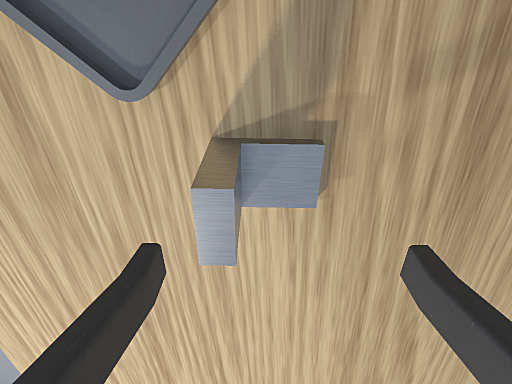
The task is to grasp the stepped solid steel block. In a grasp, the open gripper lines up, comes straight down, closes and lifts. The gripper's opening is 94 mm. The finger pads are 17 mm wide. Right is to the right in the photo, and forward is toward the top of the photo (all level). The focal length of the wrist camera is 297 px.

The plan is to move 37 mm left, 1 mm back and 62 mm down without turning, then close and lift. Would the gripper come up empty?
No
